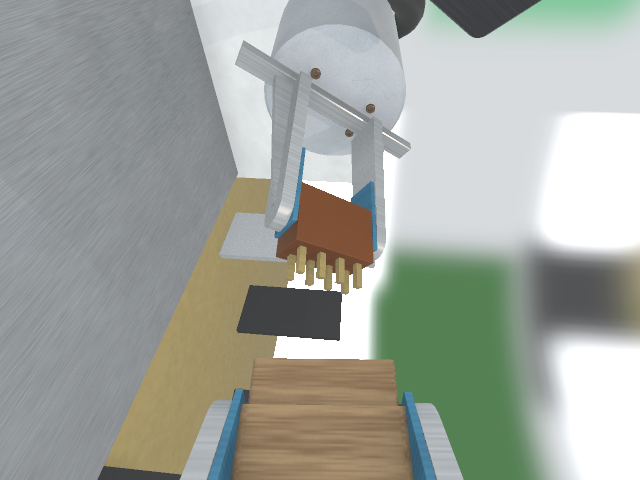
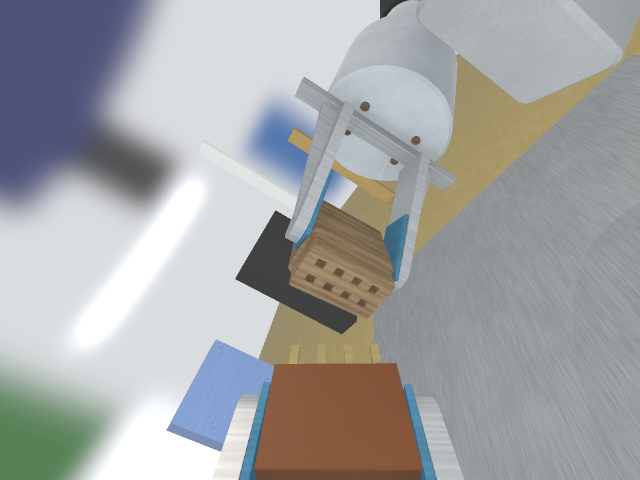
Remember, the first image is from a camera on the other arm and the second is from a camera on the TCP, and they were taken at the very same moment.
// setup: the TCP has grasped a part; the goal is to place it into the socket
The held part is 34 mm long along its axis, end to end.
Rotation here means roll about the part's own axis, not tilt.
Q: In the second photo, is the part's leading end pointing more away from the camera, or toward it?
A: away
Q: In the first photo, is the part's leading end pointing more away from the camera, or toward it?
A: toward
